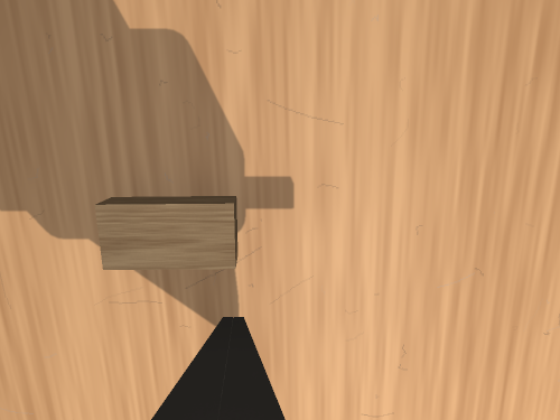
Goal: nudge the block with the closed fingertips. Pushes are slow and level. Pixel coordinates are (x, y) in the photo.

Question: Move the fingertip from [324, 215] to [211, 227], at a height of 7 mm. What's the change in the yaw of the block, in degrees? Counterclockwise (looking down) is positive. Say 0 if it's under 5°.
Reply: 0
